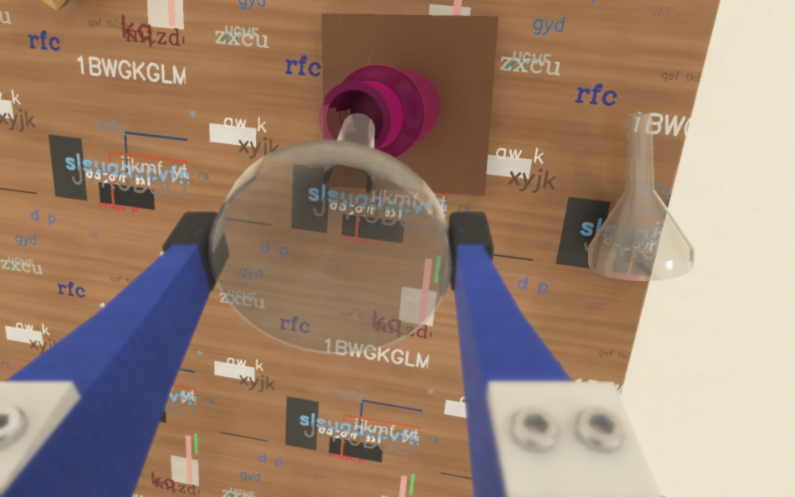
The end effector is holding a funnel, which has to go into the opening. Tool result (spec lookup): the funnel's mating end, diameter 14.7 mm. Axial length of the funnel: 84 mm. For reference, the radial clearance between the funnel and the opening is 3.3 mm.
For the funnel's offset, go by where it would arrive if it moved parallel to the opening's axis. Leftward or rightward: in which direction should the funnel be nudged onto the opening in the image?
Leftward

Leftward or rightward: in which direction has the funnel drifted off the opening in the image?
Rightward

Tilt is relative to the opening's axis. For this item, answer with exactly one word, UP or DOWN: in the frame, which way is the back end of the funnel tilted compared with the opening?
DOWN

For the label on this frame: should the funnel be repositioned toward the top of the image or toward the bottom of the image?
Top

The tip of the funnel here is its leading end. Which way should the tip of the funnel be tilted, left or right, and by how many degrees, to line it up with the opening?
Right, 8 degrees
